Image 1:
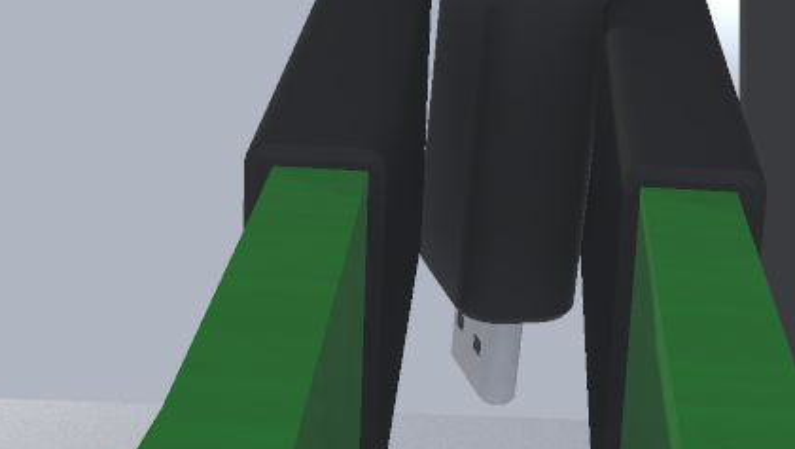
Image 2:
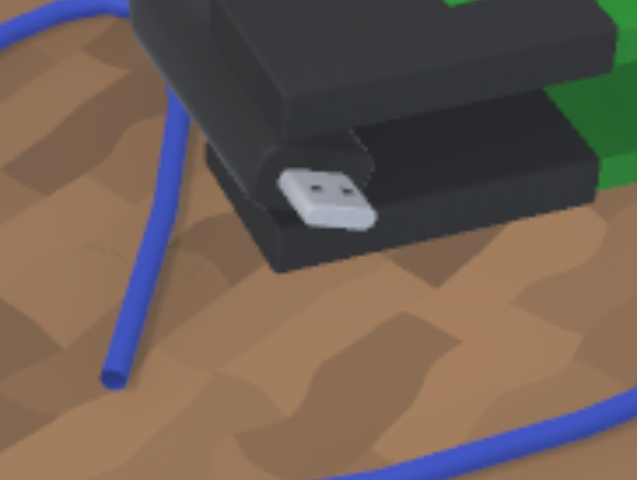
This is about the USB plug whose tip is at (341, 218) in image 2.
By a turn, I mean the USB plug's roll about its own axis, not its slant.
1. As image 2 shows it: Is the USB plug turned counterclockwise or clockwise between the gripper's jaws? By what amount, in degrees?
Clockwise, 20 degrees
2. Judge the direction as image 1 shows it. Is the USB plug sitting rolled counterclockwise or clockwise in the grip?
Counterclockwise
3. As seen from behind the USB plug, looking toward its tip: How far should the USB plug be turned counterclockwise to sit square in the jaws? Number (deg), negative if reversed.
-20
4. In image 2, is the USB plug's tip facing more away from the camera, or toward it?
Toward
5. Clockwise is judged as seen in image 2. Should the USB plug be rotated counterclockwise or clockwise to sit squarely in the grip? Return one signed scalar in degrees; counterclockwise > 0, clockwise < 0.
+20
